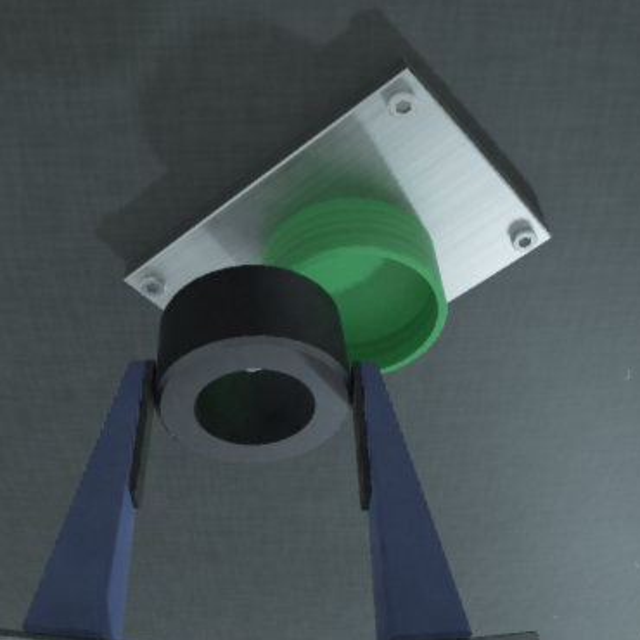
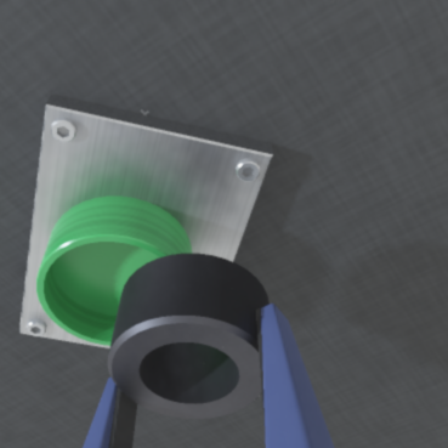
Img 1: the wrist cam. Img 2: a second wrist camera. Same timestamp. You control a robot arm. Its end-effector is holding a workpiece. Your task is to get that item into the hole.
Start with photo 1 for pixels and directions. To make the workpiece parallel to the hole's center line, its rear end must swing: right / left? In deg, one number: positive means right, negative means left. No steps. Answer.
-4

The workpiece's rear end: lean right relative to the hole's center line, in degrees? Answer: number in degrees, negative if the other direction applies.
4

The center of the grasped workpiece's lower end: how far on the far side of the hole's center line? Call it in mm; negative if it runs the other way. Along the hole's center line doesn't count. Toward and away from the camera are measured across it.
-8.1

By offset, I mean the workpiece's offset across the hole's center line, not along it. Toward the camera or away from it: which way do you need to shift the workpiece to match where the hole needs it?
Away

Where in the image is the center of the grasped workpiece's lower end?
(250,333)

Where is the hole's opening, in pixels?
(353,319)

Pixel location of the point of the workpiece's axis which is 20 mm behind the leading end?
(254,407)

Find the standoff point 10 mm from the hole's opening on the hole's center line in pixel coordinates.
(357,351)

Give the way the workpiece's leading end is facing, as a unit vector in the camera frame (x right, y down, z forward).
[-0.06, -0.56, 0.83]

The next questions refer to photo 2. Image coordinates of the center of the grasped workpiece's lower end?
(195,307)

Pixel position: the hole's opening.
(113,295)

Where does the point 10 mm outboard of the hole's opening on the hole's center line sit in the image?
(108,322)

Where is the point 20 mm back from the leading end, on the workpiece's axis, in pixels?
(189,372)

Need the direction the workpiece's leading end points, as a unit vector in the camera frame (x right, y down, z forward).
[0.04, -0.61, 0.79]

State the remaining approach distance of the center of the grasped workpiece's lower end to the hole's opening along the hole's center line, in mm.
11.1 mm

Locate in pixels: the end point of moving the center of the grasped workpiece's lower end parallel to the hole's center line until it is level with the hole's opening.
(196,277)

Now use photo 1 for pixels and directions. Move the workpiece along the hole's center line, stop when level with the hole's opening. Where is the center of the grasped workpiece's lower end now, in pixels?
(252,297)

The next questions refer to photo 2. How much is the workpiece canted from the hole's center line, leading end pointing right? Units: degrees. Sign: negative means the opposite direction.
2
